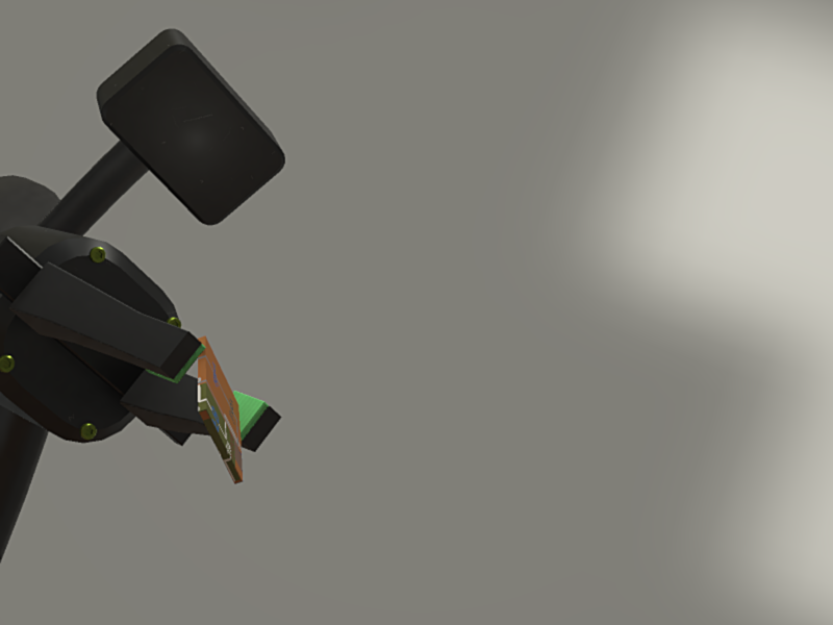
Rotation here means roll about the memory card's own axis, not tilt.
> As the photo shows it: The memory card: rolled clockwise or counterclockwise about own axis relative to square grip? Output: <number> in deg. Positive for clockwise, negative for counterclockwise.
+19

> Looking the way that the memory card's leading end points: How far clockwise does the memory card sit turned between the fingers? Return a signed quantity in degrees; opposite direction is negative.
-19

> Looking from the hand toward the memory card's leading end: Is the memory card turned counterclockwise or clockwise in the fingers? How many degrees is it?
counterclockwise, 19°
